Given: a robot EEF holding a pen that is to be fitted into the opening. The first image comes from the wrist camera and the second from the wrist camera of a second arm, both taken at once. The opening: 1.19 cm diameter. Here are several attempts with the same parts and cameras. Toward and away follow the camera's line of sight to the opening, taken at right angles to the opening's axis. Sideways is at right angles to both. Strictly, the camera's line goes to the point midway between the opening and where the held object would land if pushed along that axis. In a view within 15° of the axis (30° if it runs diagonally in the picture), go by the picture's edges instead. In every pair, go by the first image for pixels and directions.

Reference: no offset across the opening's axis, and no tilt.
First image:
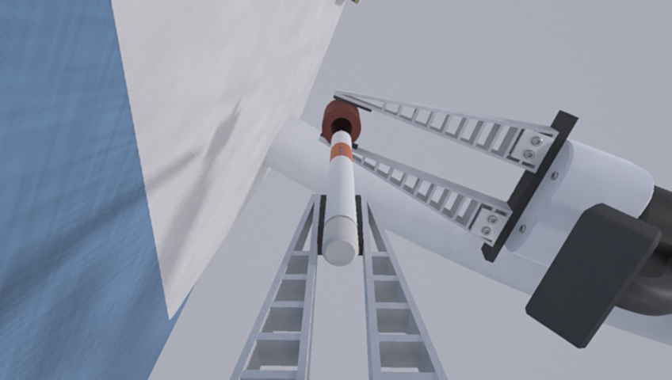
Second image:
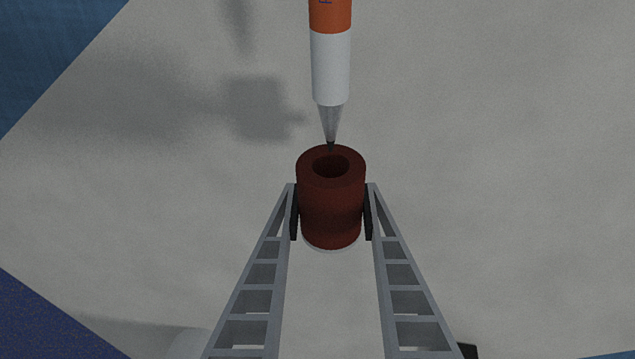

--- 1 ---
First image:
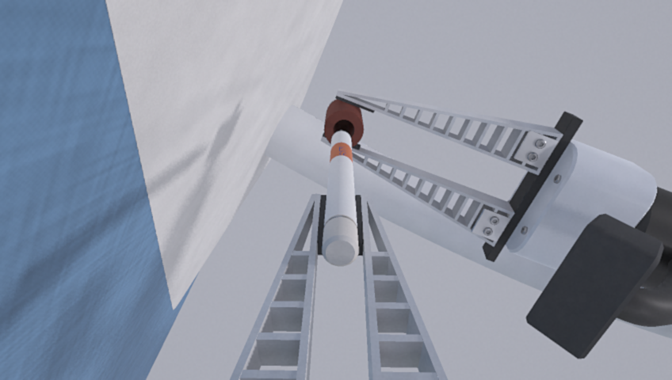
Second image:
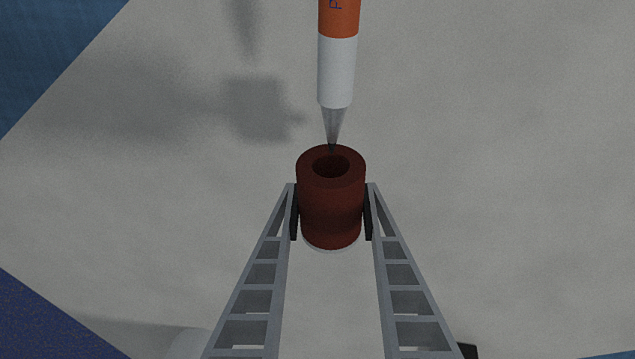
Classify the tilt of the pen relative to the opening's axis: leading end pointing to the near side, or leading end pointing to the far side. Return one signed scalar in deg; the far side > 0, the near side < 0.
3
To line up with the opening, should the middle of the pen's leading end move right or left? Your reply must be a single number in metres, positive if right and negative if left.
0.0014
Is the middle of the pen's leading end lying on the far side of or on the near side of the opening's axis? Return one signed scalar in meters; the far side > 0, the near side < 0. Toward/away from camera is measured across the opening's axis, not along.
-0.0007
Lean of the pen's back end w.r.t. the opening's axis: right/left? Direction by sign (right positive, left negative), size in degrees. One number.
0
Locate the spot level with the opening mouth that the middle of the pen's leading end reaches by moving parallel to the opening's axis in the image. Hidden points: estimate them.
[341, 128]

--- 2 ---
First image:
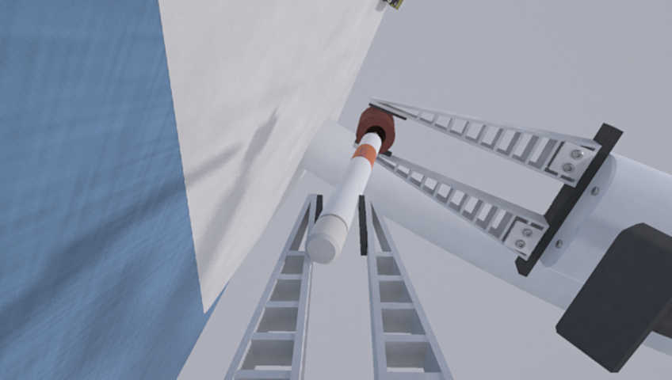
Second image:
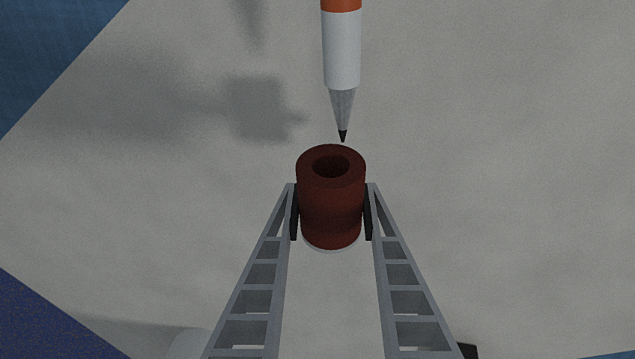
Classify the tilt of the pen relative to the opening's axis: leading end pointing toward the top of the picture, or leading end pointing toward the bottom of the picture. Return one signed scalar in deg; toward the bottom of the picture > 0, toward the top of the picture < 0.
0
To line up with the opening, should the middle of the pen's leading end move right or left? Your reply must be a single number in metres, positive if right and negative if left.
-0.0002
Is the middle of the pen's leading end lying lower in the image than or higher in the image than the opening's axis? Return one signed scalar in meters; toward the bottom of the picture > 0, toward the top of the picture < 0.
-0.0038
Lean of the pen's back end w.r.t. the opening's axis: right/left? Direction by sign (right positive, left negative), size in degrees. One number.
-6
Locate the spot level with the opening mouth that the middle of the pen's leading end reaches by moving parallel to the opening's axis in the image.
[376, 129]

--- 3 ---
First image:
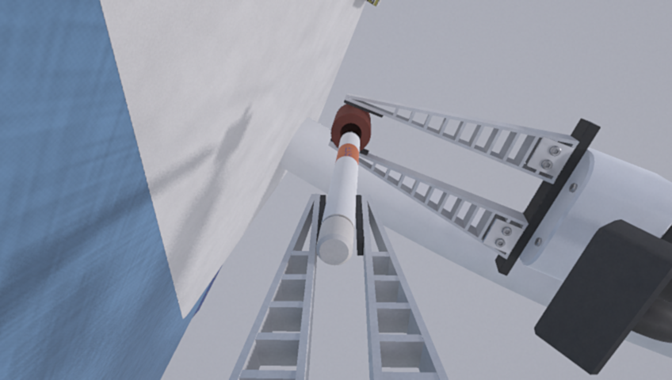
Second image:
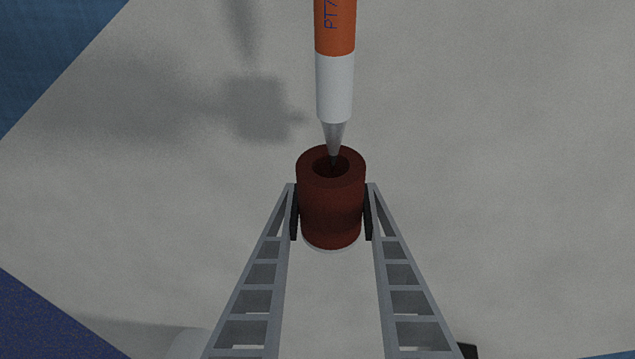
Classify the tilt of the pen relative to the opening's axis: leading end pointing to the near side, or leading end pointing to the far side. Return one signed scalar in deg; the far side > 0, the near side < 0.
0
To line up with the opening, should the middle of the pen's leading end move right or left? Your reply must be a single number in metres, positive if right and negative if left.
-0.0002
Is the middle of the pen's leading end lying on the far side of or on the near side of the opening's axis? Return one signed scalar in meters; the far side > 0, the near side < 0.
-0.0008
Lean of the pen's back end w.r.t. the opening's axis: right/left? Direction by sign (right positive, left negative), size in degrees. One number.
0
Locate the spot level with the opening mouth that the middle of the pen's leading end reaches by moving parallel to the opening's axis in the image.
[351, 132]

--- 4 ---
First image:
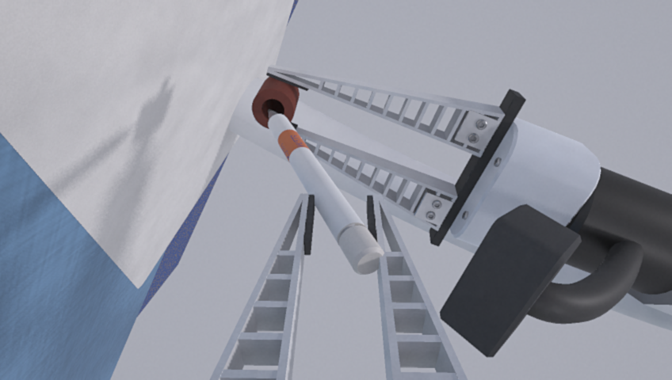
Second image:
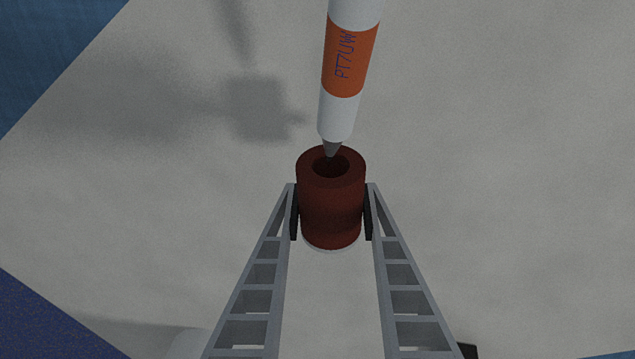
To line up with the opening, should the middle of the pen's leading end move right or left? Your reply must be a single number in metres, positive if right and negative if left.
0.0017
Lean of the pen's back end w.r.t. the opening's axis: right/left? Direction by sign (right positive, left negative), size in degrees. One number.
20
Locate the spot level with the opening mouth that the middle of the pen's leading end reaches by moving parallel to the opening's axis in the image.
[269, 109]
